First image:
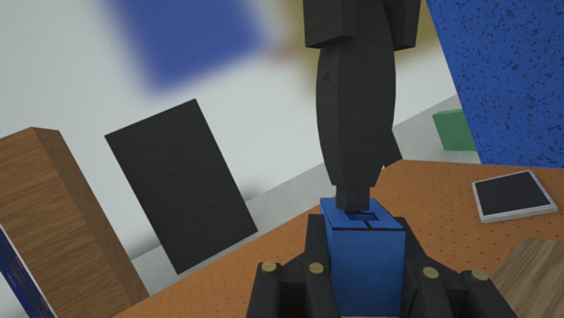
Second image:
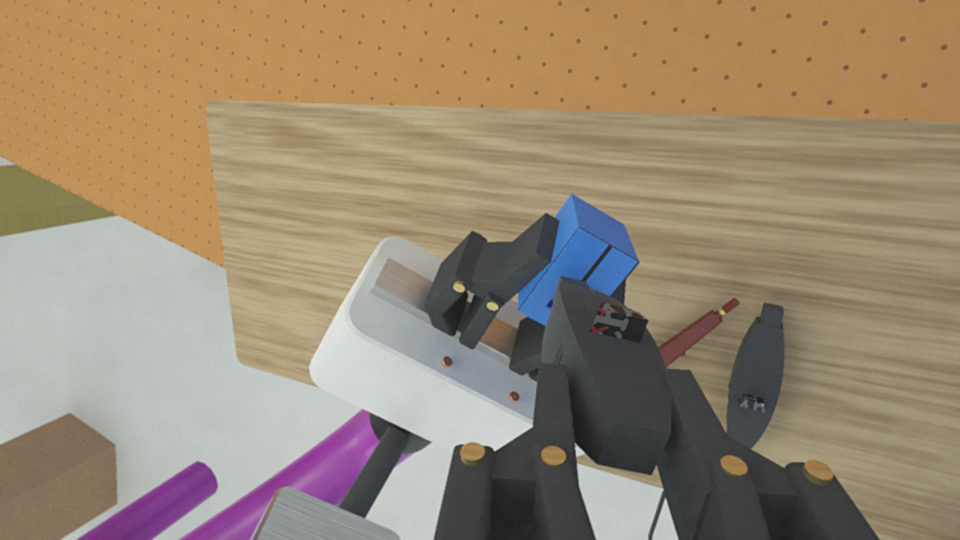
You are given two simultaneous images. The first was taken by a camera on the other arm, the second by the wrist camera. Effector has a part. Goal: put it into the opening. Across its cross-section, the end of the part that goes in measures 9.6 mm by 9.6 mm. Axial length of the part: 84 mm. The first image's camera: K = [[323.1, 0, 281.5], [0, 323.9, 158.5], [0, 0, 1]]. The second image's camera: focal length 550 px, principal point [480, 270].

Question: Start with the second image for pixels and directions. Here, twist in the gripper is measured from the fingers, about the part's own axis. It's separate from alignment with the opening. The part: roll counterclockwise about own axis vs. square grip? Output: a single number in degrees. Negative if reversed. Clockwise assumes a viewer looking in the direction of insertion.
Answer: -13

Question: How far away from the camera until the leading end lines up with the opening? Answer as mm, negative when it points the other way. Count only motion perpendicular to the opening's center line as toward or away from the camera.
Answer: 5

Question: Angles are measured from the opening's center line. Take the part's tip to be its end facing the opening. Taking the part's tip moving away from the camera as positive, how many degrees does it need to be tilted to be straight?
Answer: -6°

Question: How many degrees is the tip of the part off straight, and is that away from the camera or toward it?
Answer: 6°, away from the camera

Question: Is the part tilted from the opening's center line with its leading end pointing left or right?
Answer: Left

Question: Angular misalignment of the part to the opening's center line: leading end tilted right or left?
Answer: Left

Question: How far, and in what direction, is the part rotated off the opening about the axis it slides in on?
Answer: 16 degrees counterclockwise
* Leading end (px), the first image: [352, 209]
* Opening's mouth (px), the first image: [362, 215]
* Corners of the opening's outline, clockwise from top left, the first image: [344, 211], [372, 211], [380, 220], [350, 220]
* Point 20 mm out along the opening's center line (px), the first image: [364, 163]
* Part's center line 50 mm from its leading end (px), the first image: [353, 81]
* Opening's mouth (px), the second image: [568, 302]
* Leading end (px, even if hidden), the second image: [569, 290]
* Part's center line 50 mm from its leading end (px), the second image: [599, 364]
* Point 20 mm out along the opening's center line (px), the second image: [572, 334]
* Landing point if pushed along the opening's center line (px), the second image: [568, 288]
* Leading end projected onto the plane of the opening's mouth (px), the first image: [352, 211]

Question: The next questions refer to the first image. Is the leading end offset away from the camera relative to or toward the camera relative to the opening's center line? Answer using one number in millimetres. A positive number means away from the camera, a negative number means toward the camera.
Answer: 4

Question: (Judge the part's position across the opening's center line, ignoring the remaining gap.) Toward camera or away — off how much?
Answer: 4 mm away from the camera.
